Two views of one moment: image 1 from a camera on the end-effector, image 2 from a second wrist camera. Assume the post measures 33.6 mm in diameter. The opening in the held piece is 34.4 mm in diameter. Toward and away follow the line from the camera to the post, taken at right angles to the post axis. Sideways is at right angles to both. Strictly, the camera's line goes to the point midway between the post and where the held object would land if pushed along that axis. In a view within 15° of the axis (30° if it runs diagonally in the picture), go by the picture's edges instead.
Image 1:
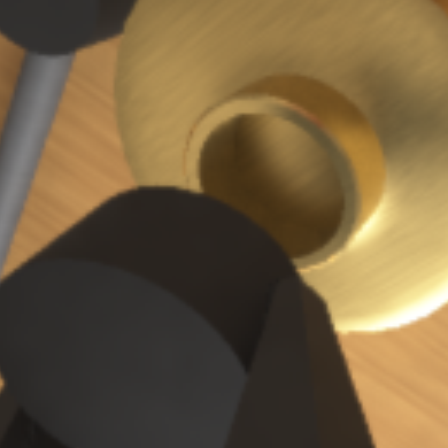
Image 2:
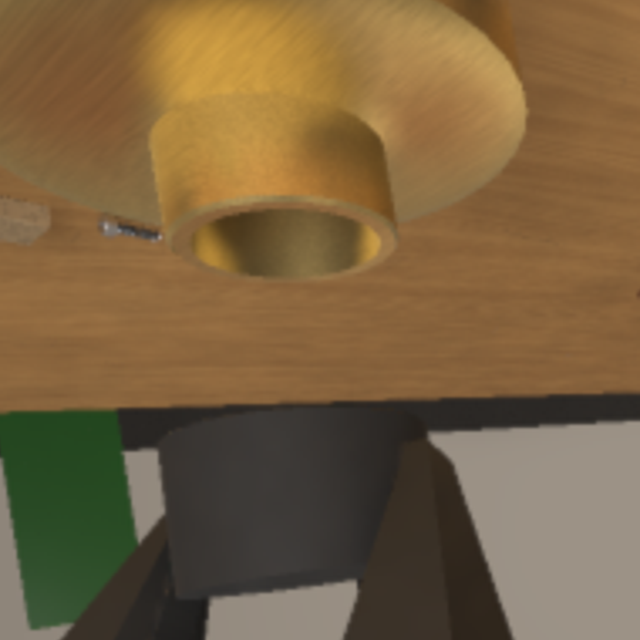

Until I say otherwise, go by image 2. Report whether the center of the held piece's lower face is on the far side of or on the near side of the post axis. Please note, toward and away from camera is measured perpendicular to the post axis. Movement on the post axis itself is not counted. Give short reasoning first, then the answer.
Image 2: leading end at (300, 438), post at (289, 246)
Image 1: leading end at (198, 297), post at (271, 189)
Let g be the gap along the axis, d the offset away from image 2's camera, and s the offset to the right in image 2
s ≈ -2.9 mm
In image 2 it looks 27.1 mm out along the axis: 0.93 g + 0.37 d = 27.1
In image 1 it looks 19.3 mm out along the axis: 0.55 g - 0.72 d + 0.42 s = 19.3
Solving: g = 31.0 mm, d = -4.8 mm
So: Near side
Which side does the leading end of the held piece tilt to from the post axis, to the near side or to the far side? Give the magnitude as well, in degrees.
Far side, 3°
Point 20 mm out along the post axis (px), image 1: (219, 234)
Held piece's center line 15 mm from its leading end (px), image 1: (147, 354)
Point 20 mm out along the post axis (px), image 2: (310, 372)
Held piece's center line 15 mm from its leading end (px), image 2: (313, 536)
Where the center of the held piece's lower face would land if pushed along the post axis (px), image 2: (267, 234)
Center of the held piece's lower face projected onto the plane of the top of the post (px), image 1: (280, 218)
